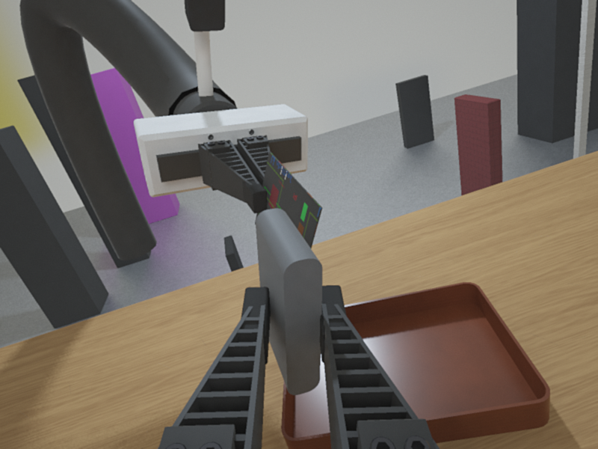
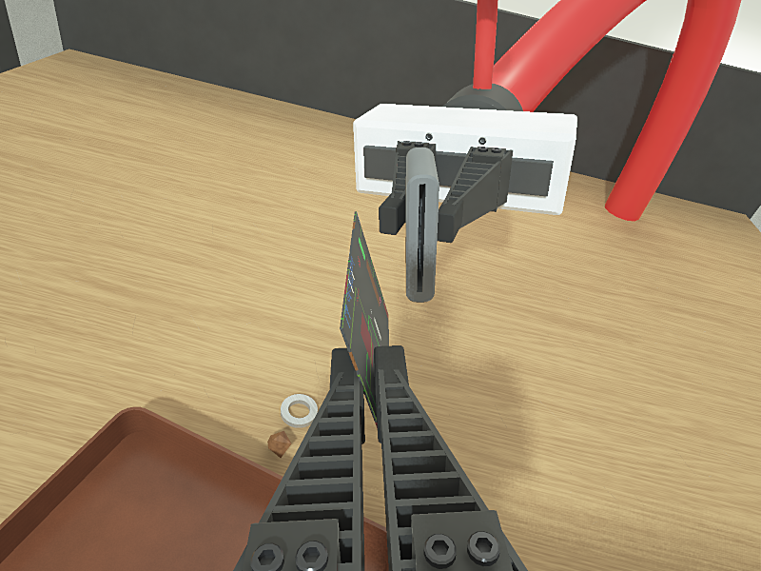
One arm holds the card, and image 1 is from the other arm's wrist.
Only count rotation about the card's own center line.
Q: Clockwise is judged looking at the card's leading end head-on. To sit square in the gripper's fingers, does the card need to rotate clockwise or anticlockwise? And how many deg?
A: anticlockwise, 14°
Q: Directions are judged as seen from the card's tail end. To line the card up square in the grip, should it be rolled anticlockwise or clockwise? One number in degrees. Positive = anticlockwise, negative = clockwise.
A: -14
